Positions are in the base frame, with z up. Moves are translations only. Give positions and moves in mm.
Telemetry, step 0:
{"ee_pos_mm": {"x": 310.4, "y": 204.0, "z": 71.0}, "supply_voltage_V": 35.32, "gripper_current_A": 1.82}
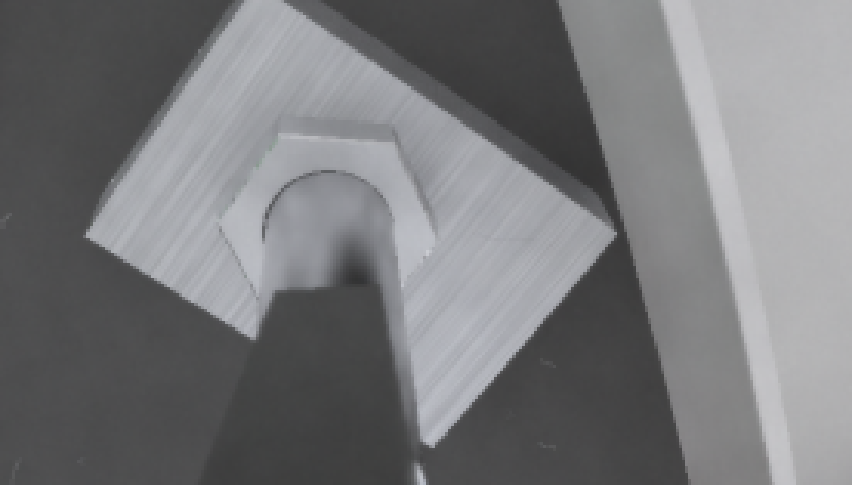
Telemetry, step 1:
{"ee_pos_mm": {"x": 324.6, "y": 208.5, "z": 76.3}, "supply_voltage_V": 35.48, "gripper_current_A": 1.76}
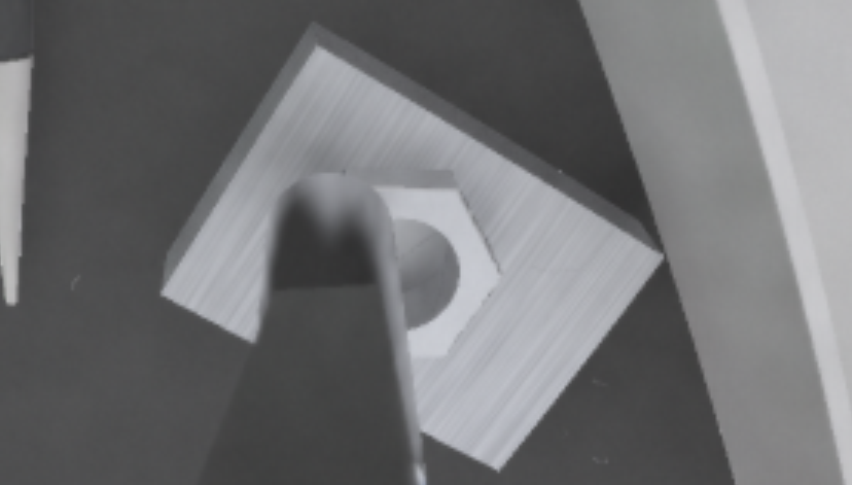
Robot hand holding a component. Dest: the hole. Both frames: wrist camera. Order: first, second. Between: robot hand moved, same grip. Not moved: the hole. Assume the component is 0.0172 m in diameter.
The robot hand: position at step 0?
{"x": 310.4, "y": 204.0, "z": 71.0}
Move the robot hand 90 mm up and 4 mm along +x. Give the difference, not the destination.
{"x": 4.0, "y": 0.0, "z": 90.0}
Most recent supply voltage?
35.48 V
